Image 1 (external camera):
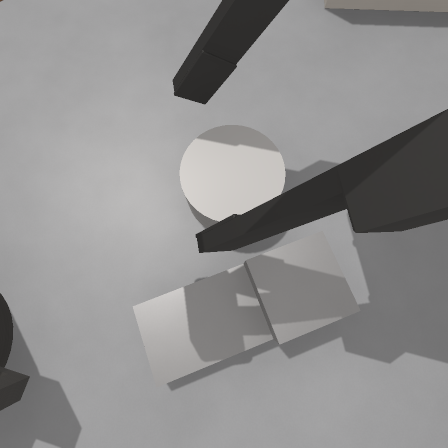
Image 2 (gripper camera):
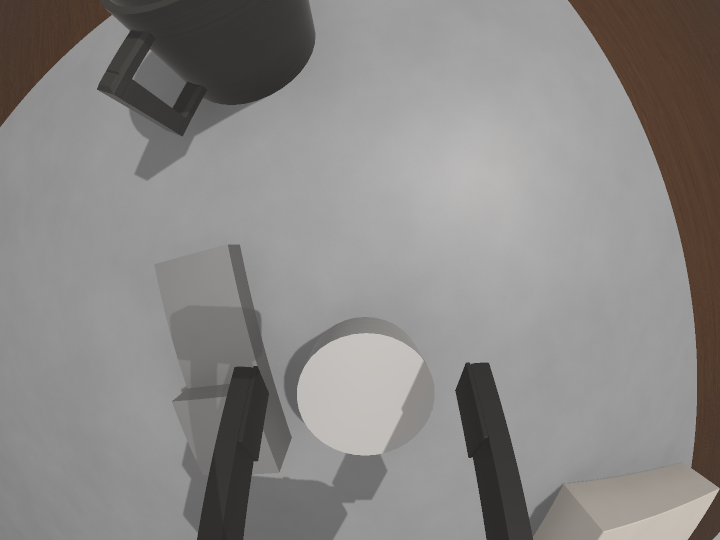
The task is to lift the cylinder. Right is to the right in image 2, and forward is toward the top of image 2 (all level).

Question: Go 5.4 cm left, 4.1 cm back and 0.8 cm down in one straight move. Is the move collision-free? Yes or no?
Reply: Yes
